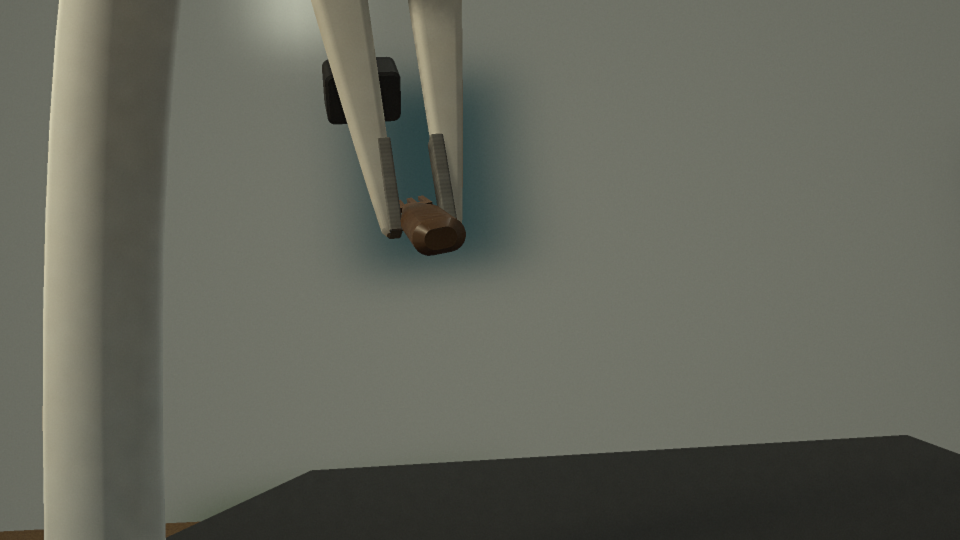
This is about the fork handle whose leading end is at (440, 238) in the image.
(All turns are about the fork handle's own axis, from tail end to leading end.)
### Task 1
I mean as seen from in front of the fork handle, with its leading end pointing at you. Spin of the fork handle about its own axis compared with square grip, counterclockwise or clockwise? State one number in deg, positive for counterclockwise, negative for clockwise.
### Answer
6
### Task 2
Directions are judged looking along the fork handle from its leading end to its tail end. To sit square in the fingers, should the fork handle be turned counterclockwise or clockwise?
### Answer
Clockwise
